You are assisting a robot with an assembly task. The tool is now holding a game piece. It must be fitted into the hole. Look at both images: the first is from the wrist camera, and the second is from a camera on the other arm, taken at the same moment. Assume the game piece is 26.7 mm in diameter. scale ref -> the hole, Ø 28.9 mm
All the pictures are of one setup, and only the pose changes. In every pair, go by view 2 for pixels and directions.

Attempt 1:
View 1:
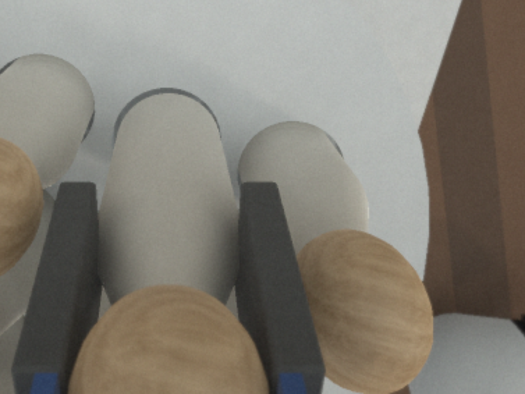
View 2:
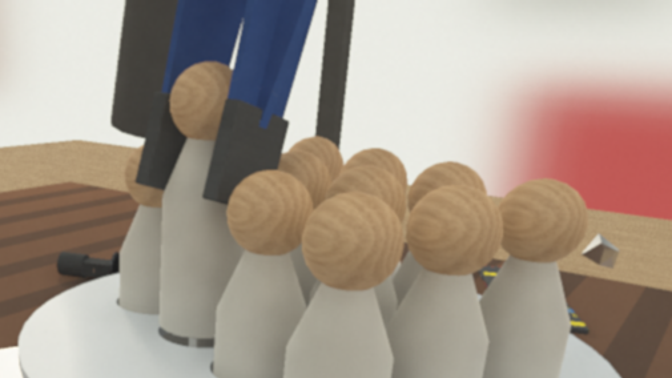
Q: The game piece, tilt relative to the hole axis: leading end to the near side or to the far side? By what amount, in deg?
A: 0°
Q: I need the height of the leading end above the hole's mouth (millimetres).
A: 2.5 mm

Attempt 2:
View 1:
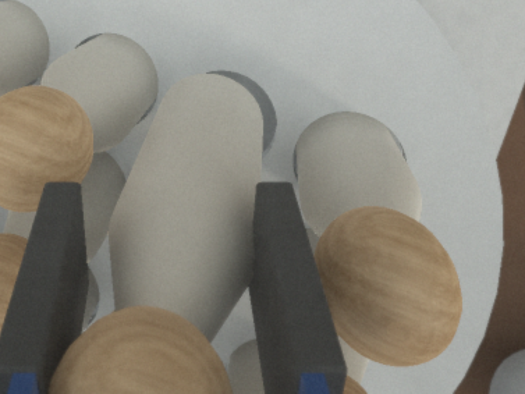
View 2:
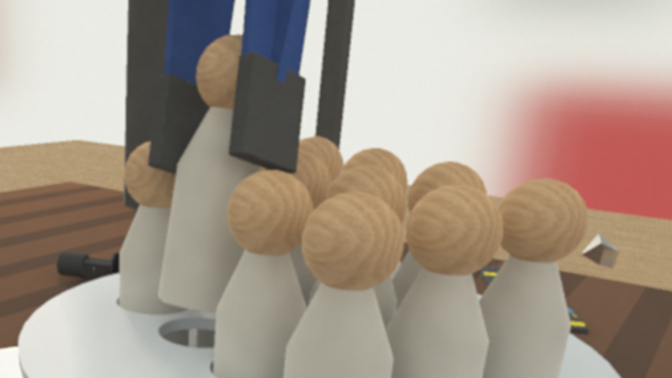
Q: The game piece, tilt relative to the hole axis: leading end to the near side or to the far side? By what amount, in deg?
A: near side, 8°
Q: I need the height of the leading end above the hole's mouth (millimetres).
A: 11.7 mm

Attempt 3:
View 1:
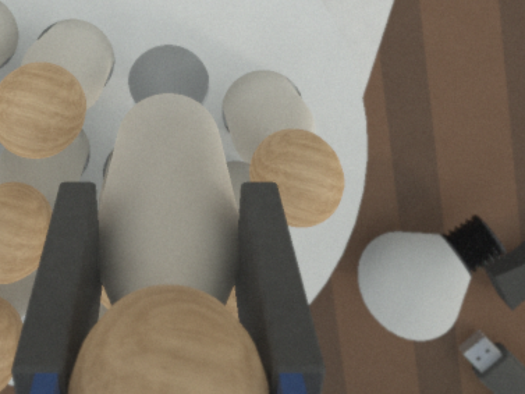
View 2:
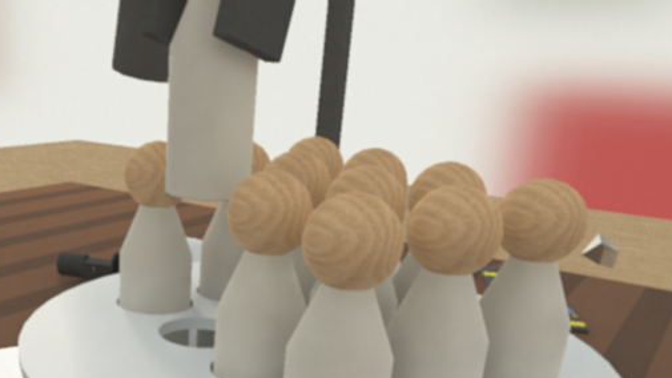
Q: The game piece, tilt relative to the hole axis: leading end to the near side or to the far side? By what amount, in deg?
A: 0°
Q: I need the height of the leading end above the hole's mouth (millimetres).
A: 47.0 mm
